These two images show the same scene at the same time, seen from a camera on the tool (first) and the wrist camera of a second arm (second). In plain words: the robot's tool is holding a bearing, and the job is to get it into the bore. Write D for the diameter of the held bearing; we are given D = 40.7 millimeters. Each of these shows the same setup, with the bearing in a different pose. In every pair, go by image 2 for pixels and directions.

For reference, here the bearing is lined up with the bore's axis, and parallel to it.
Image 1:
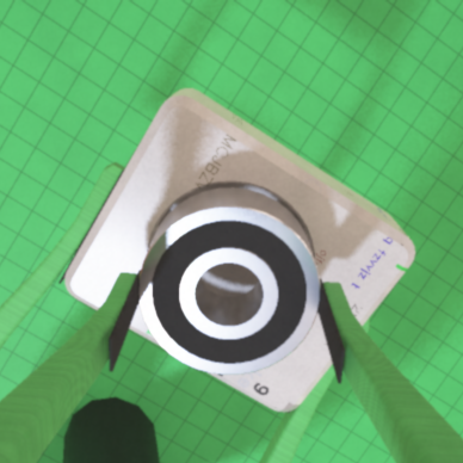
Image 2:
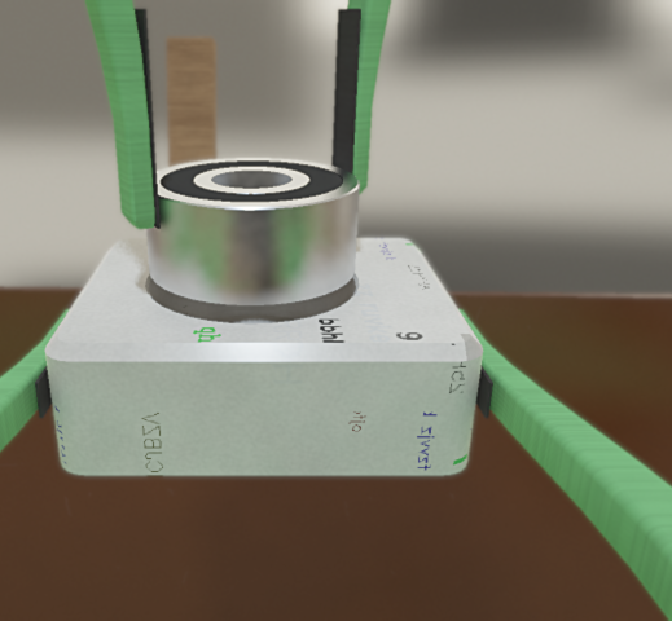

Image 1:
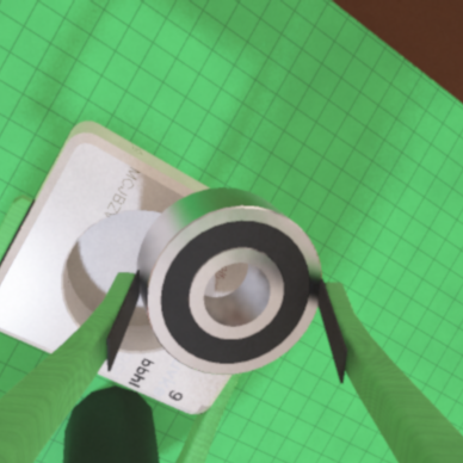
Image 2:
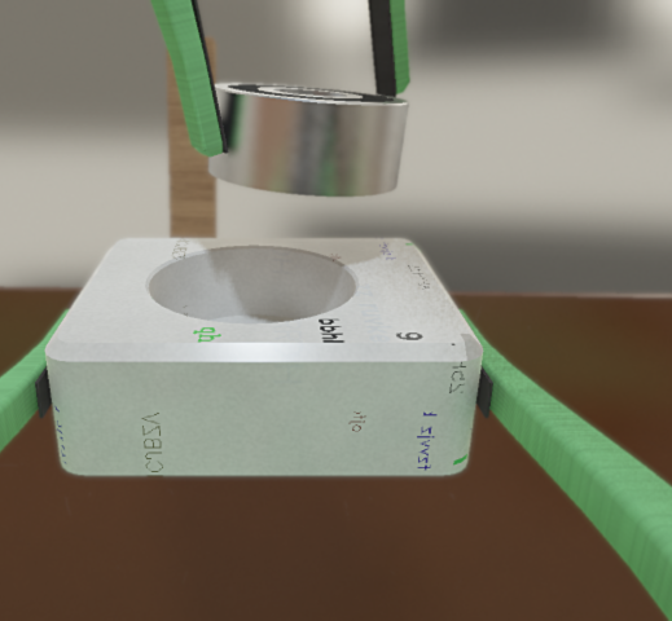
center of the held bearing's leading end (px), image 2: (302, 175)
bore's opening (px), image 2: (252, 279)
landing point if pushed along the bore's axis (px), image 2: (300, 249)
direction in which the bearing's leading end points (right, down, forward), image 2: [-0.07, 0.93, 0.36]
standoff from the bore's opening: 17 mm
